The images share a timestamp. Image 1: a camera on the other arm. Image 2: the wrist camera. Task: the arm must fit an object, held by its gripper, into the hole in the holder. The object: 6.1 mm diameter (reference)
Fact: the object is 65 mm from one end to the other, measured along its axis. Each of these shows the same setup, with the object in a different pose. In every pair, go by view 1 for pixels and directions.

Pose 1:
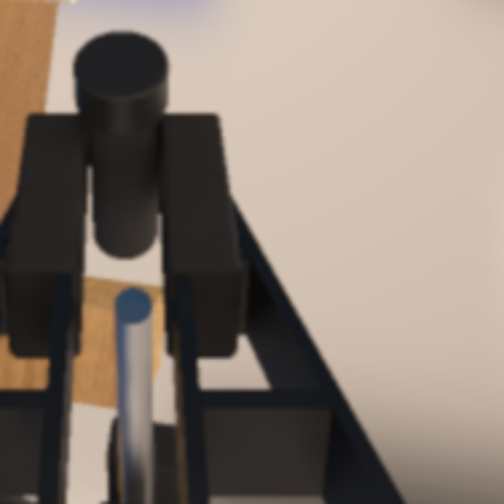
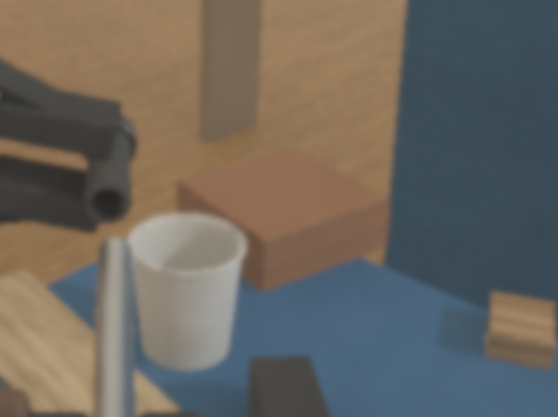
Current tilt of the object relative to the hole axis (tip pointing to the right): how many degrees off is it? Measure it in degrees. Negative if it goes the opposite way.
0
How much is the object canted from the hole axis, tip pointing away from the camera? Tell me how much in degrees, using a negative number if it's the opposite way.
0
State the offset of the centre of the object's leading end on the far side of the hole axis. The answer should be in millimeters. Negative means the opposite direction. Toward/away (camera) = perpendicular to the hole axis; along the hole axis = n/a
1
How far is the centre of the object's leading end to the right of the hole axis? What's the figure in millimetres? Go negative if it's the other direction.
1

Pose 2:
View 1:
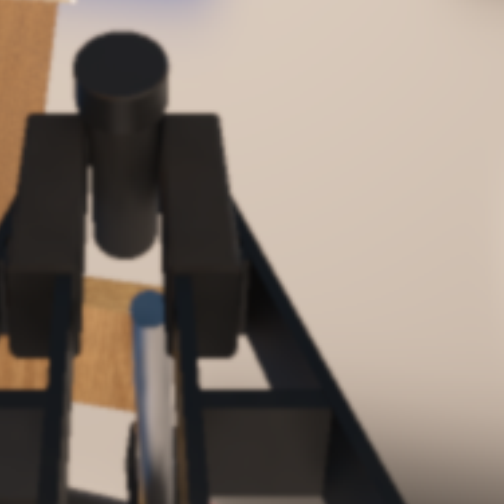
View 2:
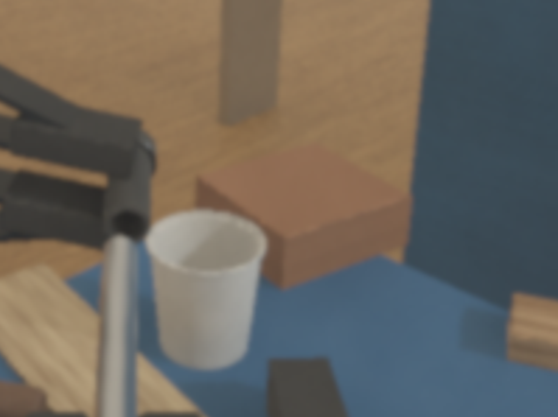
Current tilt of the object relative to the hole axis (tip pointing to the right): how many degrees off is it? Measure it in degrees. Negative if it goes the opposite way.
-1
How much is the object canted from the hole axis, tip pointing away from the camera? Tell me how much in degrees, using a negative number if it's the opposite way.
0
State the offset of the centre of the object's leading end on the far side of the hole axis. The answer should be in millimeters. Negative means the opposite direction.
-2
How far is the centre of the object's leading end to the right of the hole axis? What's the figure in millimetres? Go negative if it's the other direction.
3

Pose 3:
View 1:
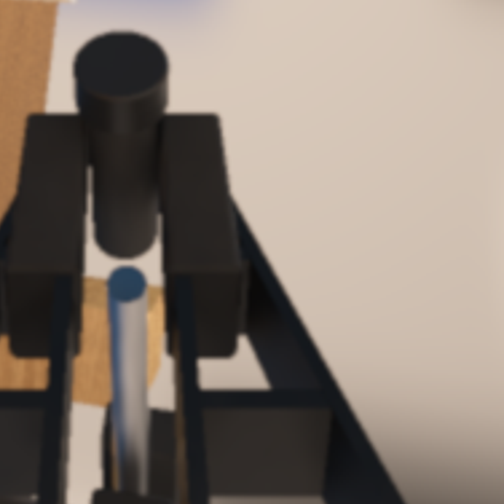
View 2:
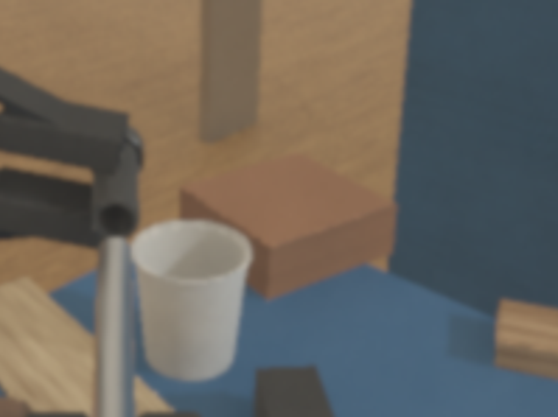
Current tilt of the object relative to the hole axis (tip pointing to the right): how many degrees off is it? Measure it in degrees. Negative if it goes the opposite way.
0
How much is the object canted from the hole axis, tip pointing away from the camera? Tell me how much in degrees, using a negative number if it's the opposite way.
0
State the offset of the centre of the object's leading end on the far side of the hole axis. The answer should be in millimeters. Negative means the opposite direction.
0
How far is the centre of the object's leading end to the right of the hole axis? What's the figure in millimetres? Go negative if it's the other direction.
0

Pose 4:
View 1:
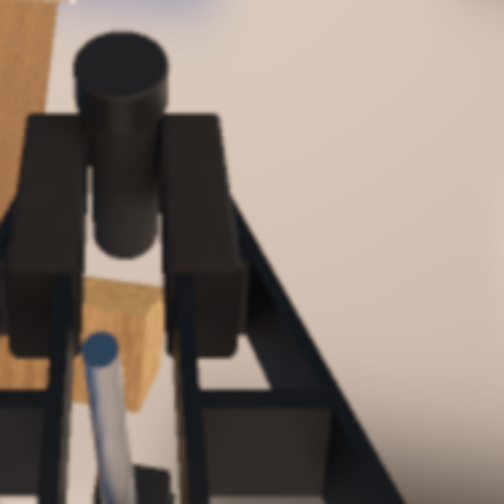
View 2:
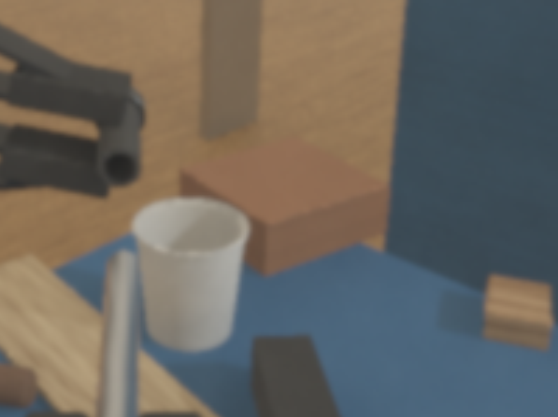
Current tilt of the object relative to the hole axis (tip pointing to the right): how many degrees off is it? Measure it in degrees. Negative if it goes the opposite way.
-3
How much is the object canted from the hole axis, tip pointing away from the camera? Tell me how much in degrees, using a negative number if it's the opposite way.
2
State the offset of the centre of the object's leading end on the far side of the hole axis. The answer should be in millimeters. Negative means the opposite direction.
2
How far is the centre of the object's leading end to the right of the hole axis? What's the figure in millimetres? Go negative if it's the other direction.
-4

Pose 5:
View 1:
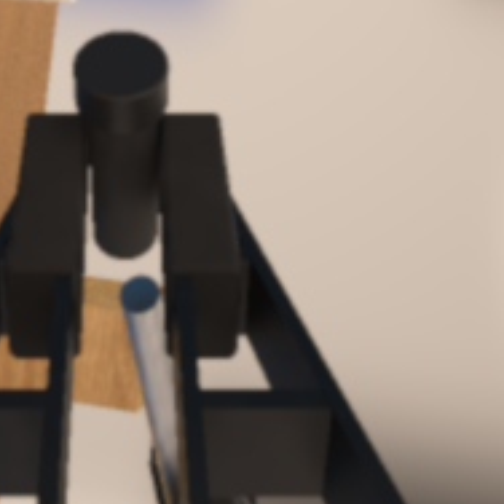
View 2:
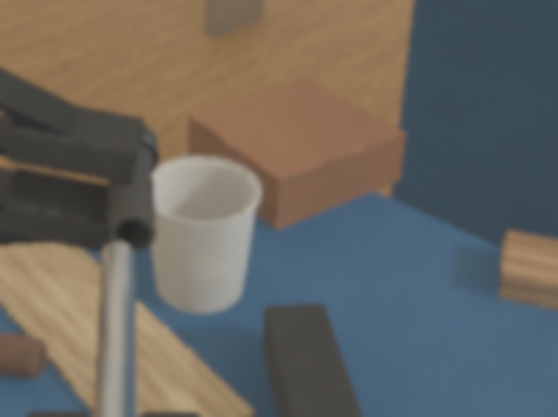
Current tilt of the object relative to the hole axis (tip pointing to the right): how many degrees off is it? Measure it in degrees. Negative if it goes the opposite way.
-8
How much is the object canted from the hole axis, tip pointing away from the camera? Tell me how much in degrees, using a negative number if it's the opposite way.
2
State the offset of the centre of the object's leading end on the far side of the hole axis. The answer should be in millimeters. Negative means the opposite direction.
-3
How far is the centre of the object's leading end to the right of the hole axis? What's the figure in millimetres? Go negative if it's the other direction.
2
